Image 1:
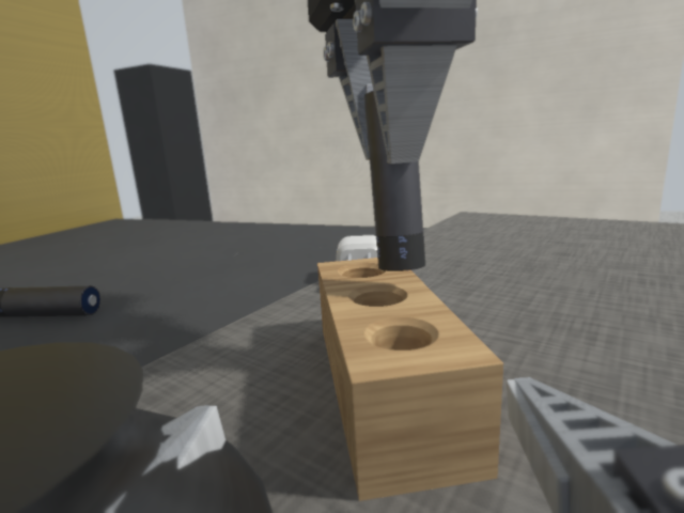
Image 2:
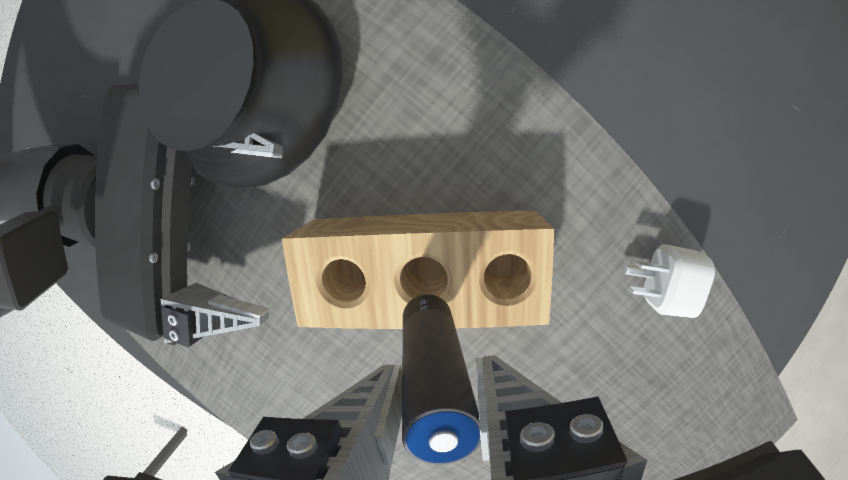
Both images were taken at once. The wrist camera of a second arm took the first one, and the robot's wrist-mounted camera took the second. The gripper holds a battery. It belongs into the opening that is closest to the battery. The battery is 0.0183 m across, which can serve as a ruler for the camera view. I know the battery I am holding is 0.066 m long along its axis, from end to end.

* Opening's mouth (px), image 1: (377, 295)
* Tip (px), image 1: (402, 267)
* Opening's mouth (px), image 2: (423, 281)
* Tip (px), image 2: (427, 316)
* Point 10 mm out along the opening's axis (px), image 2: (420, 291)
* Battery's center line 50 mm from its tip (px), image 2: (437, 399)
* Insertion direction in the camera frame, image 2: [0.08, -0.27, 0.96]
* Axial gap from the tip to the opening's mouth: 9.7 mm
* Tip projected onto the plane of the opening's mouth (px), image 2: (429, 305)
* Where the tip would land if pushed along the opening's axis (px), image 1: (402, 290)
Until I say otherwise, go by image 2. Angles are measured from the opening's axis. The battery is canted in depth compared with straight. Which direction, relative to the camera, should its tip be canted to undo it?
Toward the camera
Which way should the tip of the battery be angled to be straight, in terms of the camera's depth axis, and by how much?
Toward the camera, 3.0°
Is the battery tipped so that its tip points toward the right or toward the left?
Its tip points toward the left.
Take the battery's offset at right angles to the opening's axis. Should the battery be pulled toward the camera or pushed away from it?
pulled
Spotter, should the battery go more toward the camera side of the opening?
Yes
